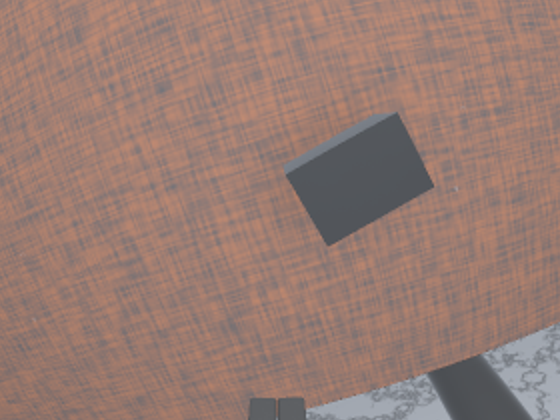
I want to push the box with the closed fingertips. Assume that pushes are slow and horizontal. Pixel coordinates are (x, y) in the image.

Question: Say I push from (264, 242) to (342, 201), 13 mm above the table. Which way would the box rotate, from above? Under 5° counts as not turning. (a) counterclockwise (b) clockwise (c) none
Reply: a
